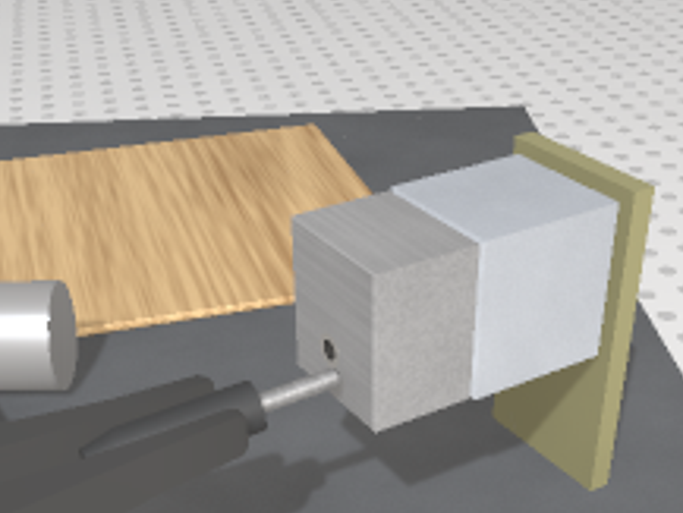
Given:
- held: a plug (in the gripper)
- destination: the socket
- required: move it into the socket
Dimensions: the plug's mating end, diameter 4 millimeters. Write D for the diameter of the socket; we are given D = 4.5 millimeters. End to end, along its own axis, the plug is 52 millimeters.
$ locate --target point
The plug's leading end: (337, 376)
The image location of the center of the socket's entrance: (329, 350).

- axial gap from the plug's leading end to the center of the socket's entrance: 1 mm

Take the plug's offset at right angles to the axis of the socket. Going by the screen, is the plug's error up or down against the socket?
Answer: The error is down on the screen.
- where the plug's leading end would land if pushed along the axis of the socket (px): (342, 374)

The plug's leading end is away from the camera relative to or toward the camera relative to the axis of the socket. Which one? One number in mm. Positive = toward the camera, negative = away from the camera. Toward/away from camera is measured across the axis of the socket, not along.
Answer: 2
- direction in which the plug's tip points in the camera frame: [0.88, -0.35, 0.32]
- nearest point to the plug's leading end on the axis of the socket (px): (324, 351)
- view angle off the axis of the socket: 64°
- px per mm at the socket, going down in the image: 5.0
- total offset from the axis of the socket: 6 mm
